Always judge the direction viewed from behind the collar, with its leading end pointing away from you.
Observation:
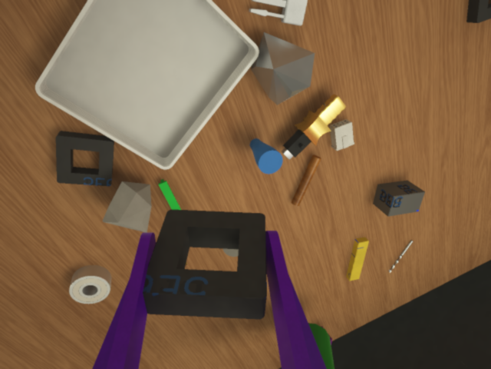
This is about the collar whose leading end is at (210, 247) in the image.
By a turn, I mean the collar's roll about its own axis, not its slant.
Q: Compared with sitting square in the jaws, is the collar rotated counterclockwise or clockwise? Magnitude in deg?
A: Counterclockwise, 7°
